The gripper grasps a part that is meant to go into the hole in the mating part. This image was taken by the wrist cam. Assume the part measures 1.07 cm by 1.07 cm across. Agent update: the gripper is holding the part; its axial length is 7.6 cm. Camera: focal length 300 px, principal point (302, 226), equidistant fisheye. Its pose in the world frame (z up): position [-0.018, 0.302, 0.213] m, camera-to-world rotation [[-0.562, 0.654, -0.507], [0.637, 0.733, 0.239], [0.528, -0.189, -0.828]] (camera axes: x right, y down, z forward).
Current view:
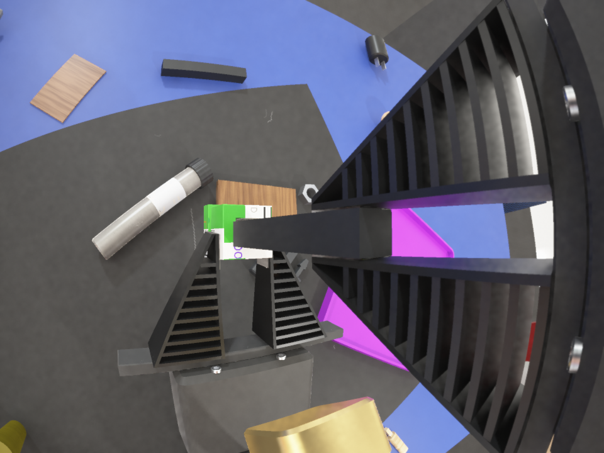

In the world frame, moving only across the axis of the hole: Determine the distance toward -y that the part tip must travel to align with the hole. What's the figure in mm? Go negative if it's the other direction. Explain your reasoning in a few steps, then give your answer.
Move toward the bottom of the picture ≈ -0.9 mm, along [0.65, 0.74, -0.16]
Move away from the viewer ≈ 2.0 mm, along [-0.75, 0.66, -0.01]
y: -0.9 × 0.74 + 2.0 × 0.66 = 0.7 mm
Answer: -0.7
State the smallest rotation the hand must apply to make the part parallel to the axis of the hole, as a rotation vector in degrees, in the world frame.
[0, 0, 0]
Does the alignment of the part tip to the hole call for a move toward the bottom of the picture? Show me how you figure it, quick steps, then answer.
Tip at (244, 234), hole at (248, 231)
Gap along the axis ≈ 0.1 mm
Pushed straight in, it lands at (244, 234)
Its miss has a component of 2.1 px toward the bottom of the picture
Scale that way ≈ 2.29 px/mm
Offset = 2.1 / 2.29 = 0.9 mm
Answer: no
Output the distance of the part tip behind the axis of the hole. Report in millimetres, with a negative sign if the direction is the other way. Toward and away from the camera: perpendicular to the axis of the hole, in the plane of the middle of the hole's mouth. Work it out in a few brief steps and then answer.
Tip at (244, 234), hole at (248, 231)
Gap along the axis ≈ 0.1 mm
Pushed straight in, it lands at (244, 234)
Its miss has a component of 4.2 px toward the viewer
Scale that way ≈ 2.11 px/mm
Offset = 4.2 / 2.11 = 2.0 mm
Answer: -2.0
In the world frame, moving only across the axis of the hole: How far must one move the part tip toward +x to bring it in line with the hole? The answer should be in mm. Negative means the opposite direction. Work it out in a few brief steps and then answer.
Move toward the bottom of the picture ≈ -0.9 mm, along [0.65, 0.74, -0.16]
Move away from the viewer ≈ 2.0 mm, along [-0.75, 0.66, -0.01]
x: -0.9 × 0.65 + 2.0 × -0.75 = -2.1 mm
Answer: -2.1
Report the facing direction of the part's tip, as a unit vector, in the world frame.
[-0.10, -0.13, -0.99]
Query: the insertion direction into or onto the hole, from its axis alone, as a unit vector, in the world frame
[-0.10, -0.13, -0.99]
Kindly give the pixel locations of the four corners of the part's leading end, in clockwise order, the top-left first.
(233, 221), (255, 221), (255, 246), (233, 246)
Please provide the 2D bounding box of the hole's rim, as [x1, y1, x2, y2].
[235, 217, 261, 246]
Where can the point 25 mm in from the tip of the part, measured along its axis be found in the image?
(270, 233)
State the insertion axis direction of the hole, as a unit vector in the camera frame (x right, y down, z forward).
[-0.54, 0.02, 0.84]
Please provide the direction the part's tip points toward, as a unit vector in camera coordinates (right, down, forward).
[-0.54, 0.02, 0.84]
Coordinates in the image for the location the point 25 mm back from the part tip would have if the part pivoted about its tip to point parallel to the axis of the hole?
(270, 233)
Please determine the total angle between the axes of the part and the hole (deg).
0
